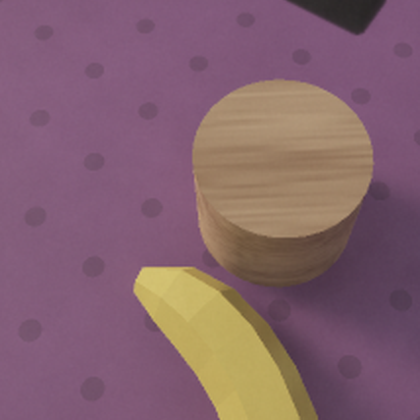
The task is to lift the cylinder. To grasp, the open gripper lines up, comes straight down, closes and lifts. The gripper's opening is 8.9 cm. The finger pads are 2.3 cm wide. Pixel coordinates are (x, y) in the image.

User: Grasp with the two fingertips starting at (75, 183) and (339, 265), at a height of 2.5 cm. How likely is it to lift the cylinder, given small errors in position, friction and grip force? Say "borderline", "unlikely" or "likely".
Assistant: borderline
